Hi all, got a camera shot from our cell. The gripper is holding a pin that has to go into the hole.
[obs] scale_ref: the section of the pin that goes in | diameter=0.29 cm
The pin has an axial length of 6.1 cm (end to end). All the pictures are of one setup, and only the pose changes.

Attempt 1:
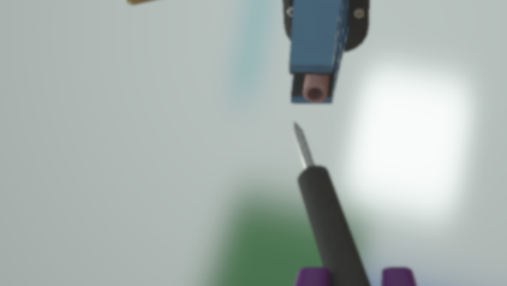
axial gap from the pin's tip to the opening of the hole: 11.9 mm

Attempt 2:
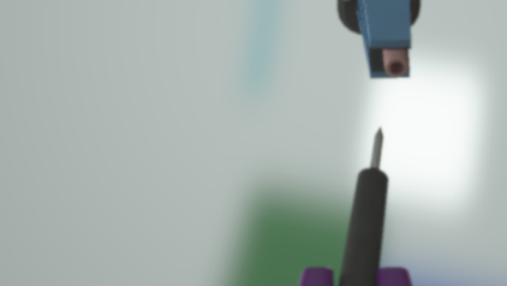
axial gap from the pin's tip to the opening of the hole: 17.6 mm

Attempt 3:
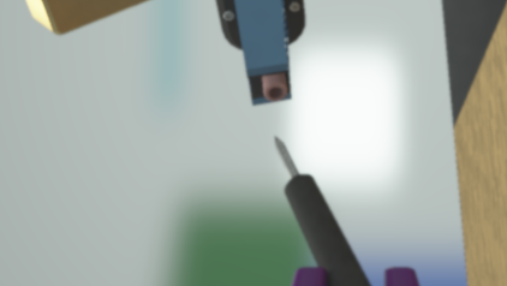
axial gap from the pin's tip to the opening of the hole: 20.0 mm

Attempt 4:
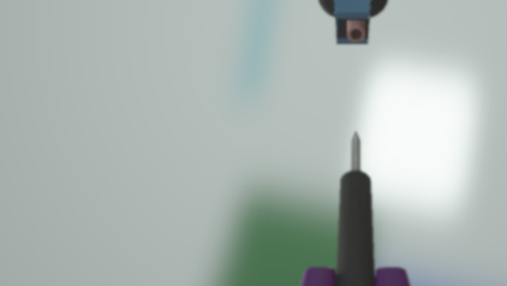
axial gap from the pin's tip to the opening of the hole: 58.8 mm

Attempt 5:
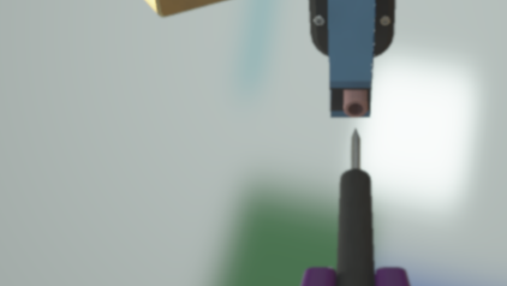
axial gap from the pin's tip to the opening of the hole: 9.0 mm

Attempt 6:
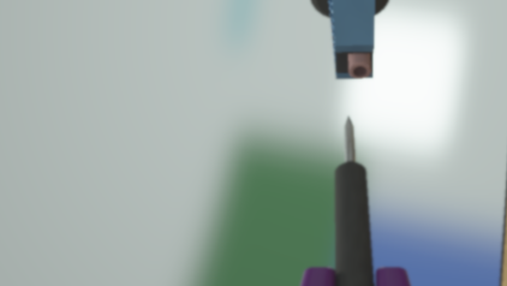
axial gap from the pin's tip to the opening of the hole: 23.8 mm

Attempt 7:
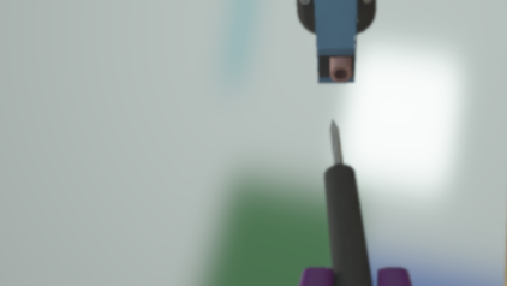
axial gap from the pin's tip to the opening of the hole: 27.3 mm
